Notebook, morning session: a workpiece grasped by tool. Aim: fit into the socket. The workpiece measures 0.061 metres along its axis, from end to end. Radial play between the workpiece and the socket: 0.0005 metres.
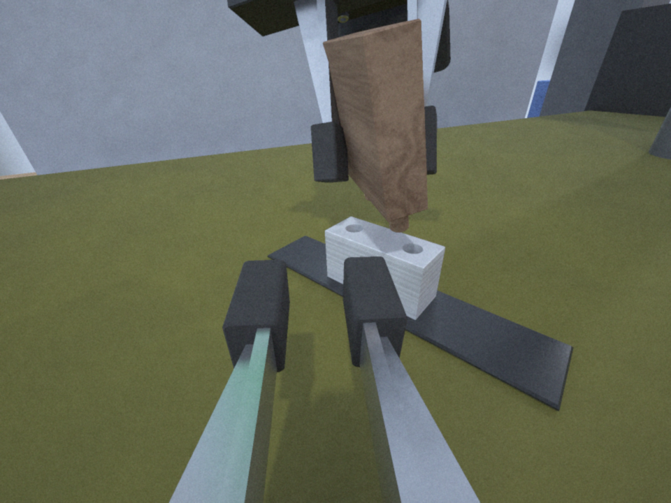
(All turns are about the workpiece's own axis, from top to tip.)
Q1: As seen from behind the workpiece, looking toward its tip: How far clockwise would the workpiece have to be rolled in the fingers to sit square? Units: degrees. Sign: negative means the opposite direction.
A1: 31
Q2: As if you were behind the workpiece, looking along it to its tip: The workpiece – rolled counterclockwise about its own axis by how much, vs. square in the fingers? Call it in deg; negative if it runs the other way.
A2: 31
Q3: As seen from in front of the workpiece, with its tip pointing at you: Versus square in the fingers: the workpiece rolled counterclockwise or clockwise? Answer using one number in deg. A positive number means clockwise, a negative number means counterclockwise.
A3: 31
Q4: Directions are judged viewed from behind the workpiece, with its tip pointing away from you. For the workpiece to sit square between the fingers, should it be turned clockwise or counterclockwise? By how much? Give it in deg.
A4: Clockwise, 31 degrees
